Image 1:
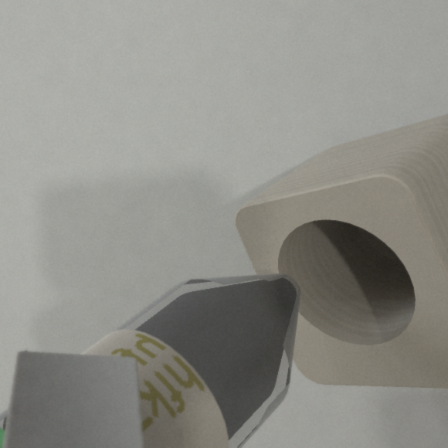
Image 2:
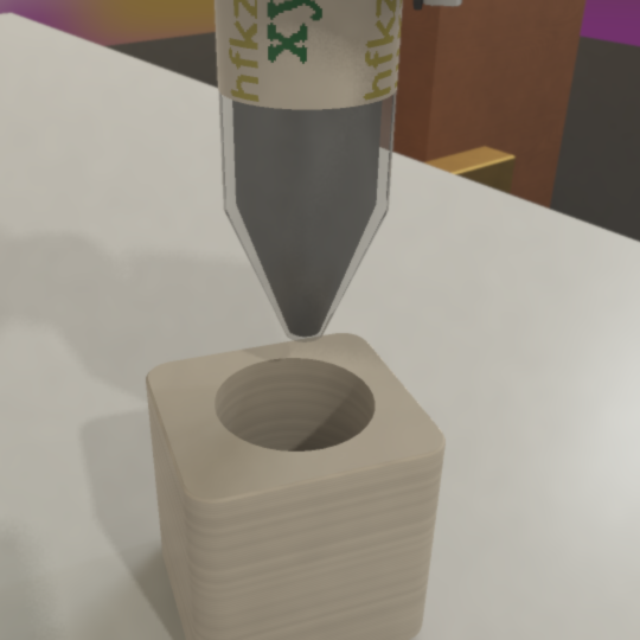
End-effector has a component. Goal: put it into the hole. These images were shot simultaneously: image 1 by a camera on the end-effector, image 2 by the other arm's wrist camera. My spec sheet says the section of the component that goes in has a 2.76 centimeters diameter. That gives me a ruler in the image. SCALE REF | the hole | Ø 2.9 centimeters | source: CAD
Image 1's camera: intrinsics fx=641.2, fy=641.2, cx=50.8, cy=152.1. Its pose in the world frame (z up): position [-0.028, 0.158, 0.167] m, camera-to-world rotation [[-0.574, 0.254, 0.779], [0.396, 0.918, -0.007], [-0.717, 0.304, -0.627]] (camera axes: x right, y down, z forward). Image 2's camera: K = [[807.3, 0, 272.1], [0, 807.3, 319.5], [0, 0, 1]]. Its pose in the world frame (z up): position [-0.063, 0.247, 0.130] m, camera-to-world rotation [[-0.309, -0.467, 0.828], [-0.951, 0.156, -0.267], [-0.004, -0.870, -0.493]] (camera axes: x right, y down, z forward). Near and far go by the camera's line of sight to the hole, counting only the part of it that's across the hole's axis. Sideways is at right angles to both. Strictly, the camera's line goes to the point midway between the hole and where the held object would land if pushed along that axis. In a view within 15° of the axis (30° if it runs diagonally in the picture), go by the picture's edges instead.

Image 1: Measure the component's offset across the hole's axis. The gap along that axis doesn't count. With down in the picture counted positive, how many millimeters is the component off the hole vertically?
-6.8 mm
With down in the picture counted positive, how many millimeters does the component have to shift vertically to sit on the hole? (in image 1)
6.8 mm
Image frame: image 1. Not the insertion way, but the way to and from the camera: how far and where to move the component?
3.6 mm closer to the camera
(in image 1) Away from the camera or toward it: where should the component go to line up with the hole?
Toward it
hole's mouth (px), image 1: (341, 282)
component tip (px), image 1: (285, 288)
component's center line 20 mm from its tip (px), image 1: (234, 334)
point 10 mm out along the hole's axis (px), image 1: (320, 304)
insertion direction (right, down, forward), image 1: [0.72, -0.30, 0.63]
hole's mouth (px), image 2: (294, 400)
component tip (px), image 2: (304, 332)
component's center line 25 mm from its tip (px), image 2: (305, 203)
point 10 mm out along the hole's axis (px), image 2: (295, 353)
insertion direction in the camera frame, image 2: [0.00, 0.87, 0.49]
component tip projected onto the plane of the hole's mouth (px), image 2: (303, 377)
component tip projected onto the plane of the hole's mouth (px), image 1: (307, 268)
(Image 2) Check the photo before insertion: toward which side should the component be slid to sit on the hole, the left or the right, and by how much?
The left, 1.6 mm
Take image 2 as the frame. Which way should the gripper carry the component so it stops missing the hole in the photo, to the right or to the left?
It should carry it to the left.
